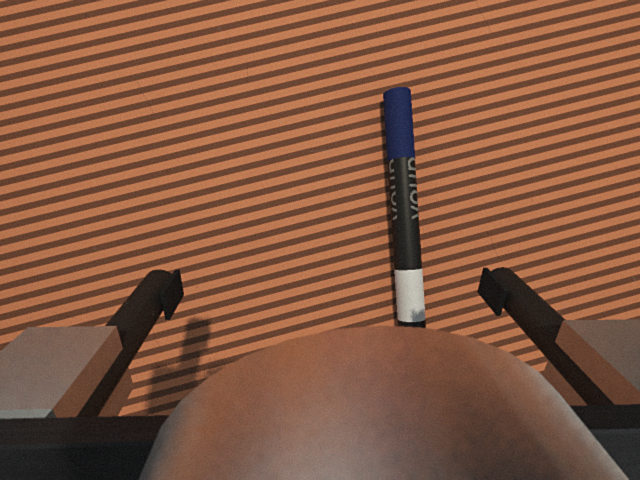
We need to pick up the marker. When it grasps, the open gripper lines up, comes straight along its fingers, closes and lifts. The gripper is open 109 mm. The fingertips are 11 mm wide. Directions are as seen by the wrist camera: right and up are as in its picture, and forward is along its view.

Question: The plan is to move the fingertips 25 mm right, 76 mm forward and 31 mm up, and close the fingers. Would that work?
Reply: Yes

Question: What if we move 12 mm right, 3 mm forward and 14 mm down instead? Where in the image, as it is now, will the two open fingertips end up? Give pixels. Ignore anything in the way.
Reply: (218, 319) and (506, 316)

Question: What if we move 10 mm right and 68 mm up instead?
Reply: (208, 91) and (505, 95)
